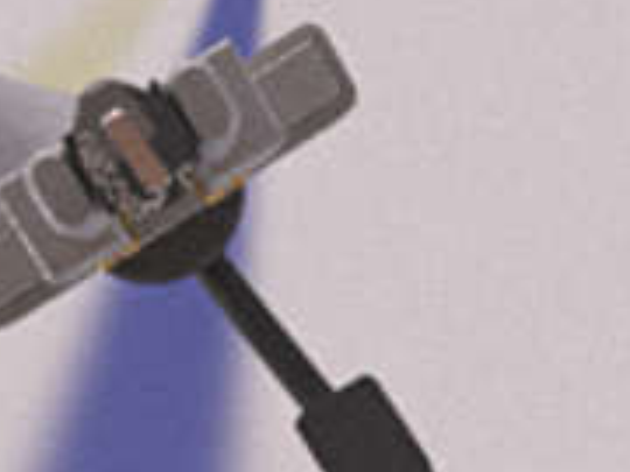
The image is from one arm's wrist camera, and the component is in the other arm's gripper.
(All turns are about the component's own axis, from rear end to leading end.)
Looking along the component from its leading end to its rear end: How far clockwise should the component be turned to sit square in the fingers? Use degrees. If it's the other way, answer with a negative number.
4
